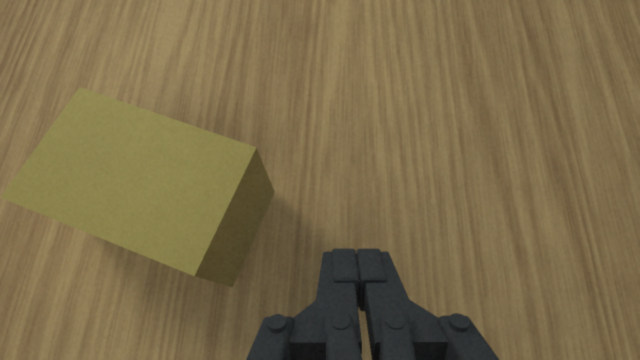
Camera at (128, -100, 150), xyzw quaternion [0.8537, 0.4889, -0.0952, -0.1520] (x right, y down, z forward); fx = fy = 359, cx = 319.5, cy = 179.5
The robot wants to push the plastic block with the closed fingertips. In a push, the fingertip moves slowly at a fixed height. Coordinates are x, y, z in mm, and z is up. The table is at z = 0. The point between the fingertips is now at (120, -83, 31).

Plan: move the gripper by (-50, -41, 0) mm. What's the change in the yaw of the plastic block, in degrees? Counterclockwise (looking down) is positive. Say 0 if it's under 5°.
0

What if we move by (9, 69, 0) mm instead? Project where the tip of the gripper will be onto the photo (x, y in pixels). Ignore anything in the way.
(536, 185)

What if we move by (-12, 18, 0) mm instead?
(382, 206)

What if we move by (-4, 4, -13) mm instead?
(356, 252)

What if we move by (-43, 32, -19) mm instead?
(361, 142)

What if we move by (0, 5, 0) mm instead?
(368, 255)

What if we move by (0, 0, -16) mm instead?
(351, 269)

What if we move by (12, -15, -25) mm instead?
(334, 322)
